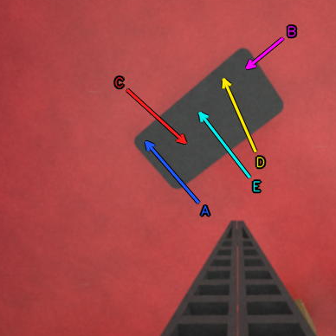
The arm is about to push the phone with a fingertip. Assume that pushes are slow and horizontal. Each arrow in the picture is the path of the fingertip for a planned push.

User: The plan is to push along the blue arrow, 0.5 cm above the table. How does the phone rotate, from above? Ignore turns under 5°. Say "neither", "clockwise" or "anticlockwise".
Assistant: clockwise
